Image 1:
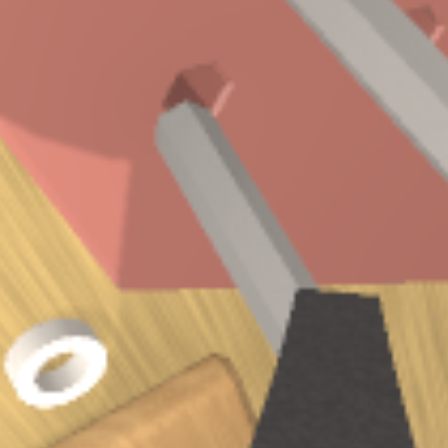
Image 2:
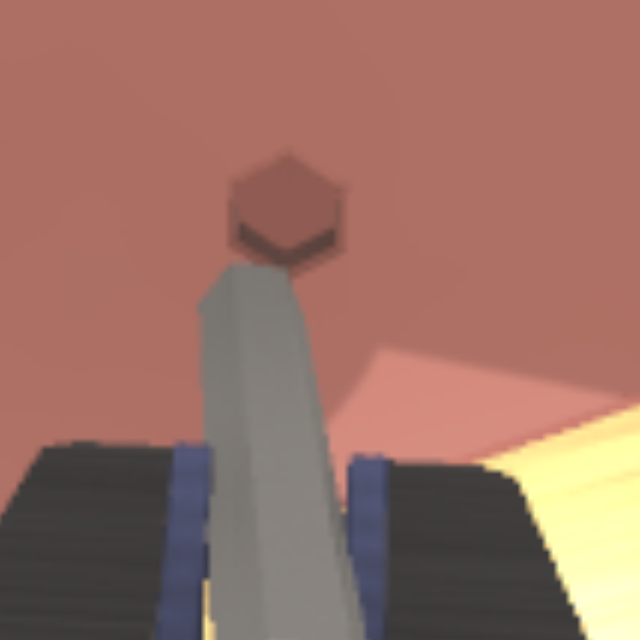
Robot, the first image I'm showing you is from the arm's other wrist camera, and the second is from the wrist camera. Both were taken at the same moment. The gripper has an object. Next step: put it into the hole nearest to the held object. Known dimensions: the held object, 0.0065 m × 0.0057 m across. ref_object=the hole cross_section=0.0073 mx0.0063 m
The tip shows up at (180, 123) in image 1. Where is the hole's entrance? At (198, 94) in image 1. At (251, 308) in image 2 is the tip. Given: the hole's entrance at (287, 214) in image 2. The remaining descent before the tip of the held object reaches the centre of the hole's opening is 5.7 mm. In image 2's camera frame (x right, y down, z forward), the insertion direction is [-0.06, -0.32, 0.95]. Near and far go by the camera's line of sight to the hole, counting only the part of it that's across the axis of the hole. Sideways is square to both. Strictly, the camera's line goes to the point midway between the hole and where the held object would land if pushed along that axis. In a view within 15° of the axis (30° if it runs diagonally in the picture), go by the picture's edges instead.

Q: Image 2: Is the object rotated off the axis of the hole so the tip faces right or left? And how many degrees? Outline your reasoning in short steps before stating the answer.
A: Tip at (251, 308)
30 mm back along its center line: (271, 474)
If it were straight, that would be at (239, 432)
The difference has a component of 30.3 px right
At about 20.53 px/mm, that's 30.3 / 20.53 = 1.5 mm
Its rear end leans asin(1.5 / 30) = 3° that way, so its tip points left
Answer: 3 deg left
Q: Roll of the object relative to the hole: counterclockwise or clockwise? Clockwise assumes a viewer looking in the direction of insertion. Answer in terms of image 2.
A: counterclockwise
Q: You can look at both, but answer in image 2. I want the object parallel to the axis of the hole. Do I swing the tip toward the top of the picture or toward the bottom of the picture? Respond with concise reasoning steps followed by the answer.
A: Tip at (251, 308)
30 mm back along its center line: (271, 474)
If it were straight, that would be at (239, 432)
The difference has a component of 42.8 px toward the bottom of the picture
At about 20.02 px/mm, that's 42.8 / 20.02 = 2.1 mm
Its rear end leans asin(2.1 / 30) = 4° that way, so its tip points toward the top of the picture
Answer: down
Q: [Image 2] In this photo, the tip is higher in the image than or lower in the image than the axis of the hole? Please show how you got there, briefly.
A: Tip at (251, 308), hole at (287, 214)
Gap along the axis ≈ 5.7 mm
Pushed straight in, it lands at (253, 290)
Its miss has a component of 75.2 px toward the bottom of the picture
Scale that way ≈ 15.97 px/mm
Offset = 75.2 / 15.97 = 4.7 mm
Answer: lower
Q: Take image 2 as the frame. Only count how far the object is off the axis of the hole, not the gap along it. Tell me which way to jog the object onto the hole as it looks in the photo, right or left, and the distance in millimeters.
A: Right, 2.3 millimeters
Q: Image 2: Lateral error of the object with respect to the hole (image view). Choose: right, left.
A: Left
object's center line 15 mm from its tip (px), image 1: (241, 226)
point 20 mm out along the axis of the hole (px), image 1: (290, 213)
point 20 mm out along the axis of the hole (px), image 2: (286, 274)
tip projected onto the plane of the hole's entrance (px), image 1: (155, 90)
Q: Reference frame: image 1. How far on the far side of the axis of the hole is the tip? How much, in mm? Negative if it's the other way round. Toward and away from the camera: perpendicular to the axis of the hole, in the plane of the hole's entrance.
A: -4.1
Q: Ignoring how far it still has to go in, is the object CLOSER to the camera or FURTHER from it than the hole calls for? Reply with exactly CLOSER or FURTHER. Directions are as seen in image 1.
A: CLOSER
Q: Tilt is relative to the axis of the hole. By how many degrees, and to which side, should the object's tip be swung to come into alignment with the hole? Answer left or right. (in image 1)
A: 5 degrees, left
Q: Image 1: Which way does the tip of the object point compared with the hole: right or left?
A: Right
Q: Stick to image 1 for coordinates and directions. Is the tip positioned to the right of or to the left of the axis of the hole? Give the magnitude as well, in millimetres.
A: 3.3 mm left
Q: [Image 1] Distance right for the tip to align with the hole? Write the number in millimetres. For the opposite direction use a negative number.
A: 3.3
